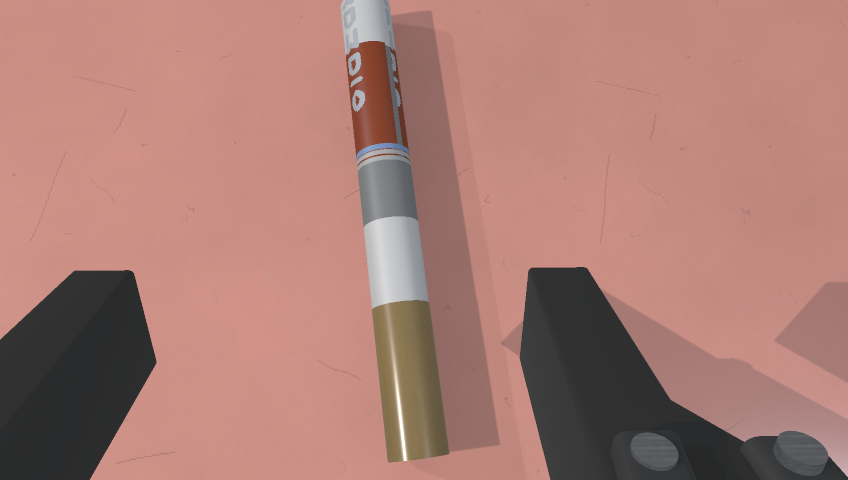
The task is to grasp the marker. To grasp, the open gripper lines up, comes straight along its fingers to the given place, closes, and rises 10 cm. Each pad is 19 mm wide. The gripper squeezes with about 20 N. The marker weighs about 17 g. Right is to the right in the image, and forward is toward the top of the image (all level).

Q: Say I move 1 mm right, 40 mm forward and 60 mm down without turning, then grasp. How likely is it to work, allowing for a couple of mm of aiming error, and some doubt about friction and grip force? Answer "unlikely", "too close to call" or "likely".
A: likely

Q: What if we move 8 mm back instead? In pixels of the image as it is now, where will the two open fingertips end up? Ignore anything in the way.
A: (136, 365) and (523, 361)

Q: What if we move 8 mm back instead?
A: (139, 368) and (526, 364)

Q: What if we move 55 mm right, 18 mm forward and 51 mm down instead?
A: (451, 284) and (696, 283)

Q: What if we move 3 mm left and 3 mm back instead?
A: (123, 334) and (504, 331)
